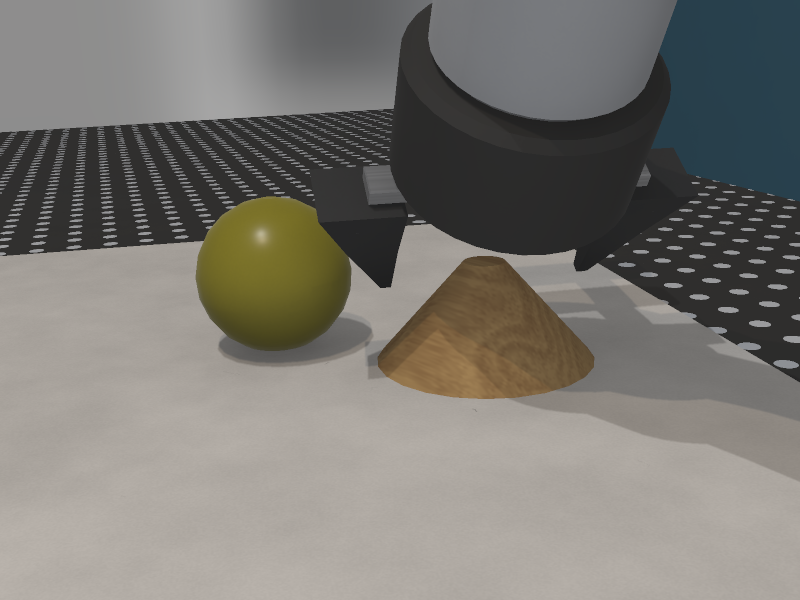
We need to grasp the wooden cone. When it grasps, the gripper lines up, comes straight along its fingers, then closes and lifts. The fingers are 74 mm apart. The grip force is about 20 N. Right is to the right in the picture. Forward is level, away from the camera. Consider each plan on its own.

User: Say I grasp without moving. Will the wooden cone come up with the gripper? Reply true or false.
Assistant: false

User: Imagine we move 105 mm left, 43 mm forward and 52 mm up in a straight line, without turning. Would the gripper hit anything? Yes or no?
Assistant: Yes
